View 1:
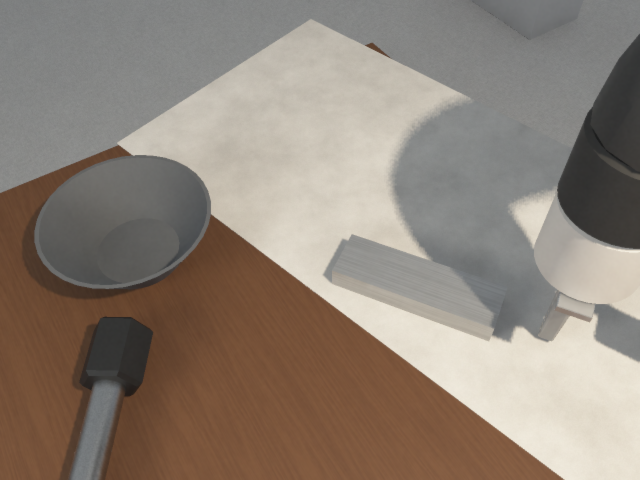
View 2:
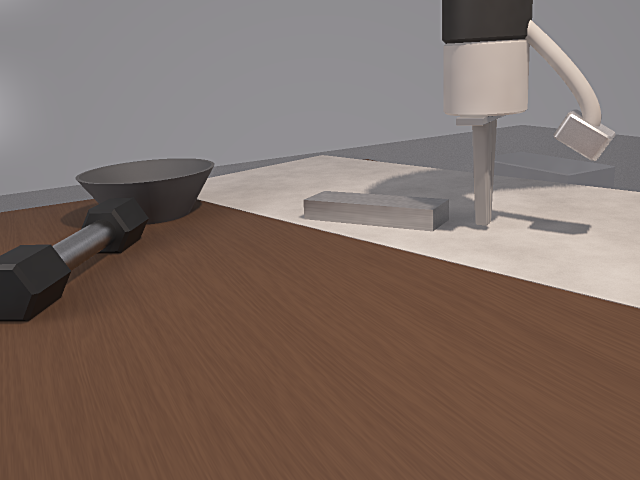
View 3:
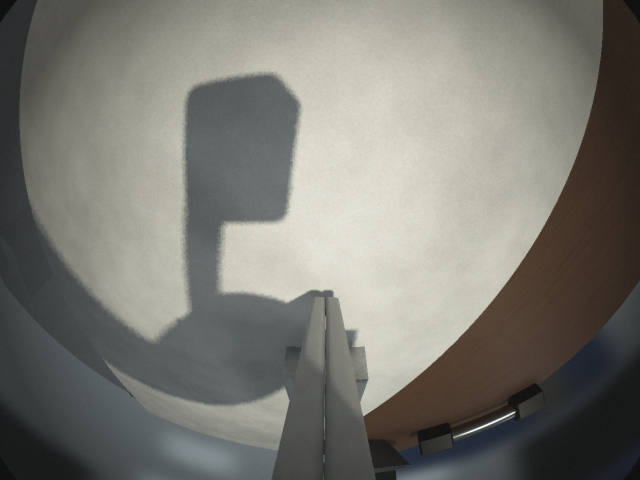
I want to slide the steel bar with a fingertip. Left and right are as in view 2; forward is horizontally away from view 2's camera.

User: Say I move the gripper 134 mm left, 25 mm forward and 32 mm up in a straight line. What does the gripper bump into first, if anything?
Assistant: The steel bar
